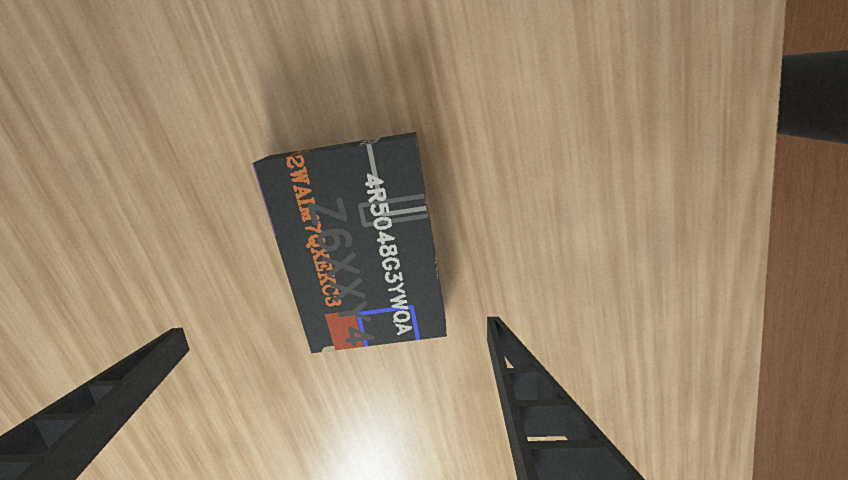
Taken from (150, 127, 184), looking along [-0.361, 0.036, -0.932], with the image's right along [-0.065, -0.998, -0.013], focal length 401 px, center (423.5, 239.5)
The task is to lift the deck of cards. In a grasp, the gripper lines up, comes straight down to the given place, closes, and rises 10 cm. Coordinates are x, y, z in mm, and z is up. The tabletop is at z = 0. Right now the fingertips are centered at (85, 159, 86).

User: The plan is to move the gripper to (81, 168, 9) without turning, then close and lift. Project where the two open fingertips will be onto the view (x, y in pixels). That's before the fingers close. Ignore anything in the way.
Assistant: (262, 250) and (445, 242)

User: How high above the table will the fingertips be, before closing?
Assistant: 9 mm

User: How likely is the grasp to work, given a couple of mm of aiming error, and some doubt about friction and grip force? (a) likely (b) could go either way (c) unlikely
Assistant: a

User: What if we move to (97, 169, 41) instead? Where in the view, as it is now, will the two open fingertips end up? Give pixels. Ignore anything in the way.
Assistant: (217, 246) and (443, 236)

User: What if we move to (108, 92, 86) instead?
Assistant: (408, 252) and (746, 238)

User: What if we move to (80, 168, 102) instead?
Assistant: (121, 393) and (457, 383)

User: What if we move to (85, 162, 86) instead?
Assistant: (175, 339) and (475, 329)

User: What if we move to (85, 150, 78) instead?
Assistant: (229, 320) and (511, 310)

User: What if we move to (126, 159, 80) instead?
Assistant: (157, 194) and (482, 179)
